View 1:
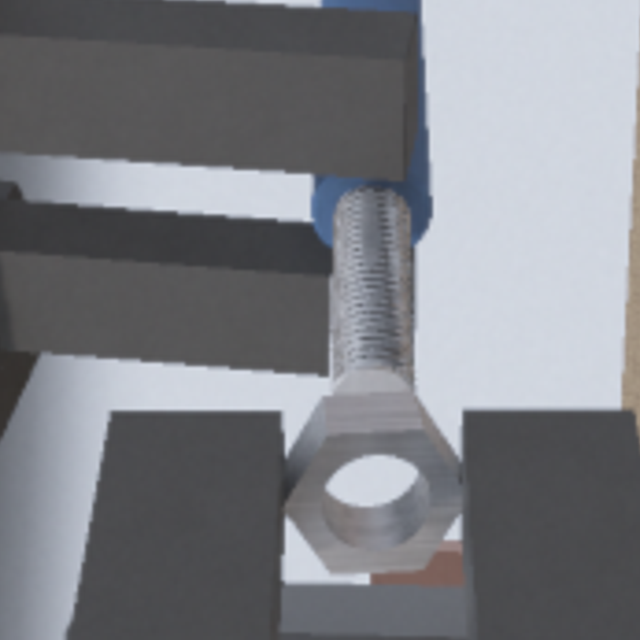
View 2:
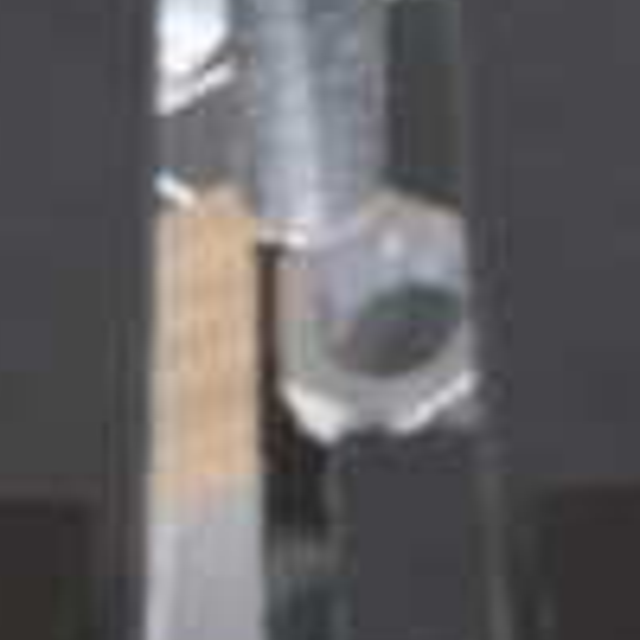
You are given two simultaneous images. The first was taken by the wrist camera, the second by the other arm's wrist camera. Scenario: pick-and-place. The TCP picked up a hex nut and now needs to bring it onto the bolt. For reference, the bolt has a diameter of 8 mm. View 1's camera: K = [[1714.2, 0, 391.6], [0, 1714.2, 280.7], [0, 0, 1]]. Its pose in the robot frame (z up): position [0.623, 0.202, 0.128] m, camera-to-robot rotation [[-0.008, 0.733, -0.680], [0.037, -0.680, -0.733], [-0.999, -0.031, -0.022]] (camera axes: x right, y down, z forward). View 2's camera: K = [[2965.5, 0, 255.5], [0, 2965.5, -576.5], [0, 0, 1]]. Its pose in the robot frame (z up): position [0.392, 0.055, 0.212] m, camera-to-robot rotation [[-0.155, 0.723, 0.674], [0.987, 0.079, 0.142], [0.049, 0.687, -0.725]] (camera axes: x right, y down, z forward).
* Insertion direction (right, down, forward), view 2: [-0.03, -0.72, -0.70]
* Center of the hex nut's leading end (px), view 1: (369, 460)
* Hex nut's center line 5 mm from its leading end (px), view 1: (374, 492)
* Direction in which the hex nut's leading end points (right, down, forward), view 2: [-0.25, -0.63, -0.74]
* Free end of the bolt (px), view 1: (372, 400)
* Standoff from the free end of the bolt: 13 mm

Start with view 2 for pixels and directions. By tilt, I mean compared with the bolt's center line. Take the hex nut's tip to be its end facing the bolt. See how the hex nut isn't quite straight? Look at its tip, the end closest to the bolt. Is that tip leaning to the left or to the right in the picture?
Left

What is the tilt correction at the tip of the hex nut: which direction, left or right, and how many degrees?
Right, 13°
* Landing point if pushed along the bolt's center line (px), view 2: (389, 183)
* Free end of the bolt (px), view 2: (308, 181)
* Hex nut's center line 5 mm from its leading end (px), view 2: (407, 341)

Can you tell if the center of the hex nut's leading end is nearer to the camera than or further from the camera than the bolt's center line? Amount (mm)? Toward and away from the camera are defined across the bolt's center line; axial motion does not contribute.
0 mm
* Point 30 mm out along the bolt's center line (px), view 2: (315, 450)
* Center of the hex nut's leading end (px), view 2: (388, 305)
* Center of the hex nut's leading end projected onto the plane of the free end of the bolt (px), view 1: (368, 363)

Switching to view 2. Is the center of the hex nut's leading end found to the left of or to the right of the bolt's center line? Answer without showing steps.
Right

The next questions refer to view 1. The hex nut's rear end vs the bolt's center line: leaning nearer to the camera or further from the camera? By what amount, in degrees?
13 deg nearer

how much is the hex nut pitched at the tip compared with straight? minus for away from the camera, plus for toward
-13°
